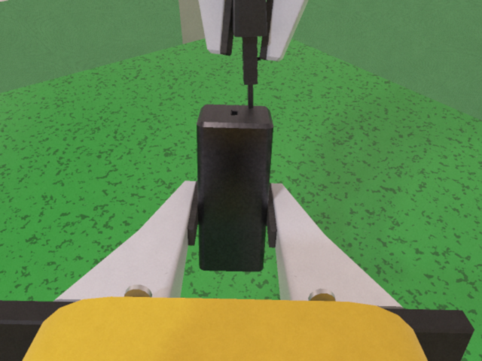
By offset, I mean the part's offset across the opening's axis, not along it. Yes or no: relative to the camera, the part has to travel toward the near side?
Yes

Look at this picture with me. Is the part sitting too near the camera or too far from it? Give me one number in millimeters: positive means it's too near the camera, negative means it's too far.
-6 mm

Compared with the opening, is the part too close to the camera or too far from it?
Too far

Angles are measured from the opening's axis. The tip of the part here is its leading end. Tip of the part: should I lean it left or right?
Left.

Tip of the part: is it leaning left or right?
Right.

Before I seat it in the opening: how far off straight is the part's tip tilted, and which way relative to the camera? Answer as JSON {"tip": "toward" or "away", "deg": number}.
{"tip": "away", "deg": 3}

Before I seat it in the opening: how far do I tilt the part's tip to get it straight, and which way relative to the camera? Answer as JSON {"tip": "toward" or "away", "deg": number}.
{"tip": "toward", "deg": 3}

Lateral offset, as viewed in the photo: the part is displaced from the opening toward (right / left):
Right

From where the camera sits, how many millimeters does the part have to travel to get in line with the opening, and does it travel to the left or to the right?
5 mm, to the left

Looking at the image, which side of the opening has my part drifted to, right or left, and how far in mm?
Right, 5 mm
